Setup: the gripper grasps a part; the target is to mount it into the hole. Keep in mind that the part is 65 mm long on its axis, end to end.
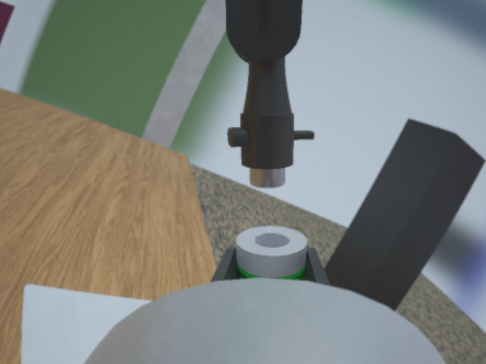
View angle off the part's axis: 74°
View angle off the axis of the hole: 65°
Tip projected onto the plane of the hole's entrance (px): [266, 234]
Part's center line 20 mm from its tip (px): [267, 130]
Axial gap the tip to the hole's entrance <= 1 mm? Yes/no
No
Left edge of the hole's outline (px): [254, 239]
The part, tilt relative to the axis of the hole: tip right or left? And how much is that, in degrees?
1° right
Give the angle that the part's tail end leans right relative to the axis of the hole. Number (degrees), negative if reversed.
-1
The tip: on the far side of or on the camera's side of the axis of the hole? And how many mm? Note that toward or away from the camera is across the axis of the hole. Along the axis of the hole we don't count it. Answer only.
5 mm to the far side
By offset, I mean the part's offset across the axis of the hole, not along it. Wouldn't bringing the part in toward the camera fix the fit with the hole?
Yes
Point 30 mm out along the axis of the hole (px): [273, 163]
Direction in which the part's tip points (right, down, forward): [0.00, 0.91, 0.41]
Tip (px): [267, 183]
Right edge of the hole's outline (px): [289, 240]
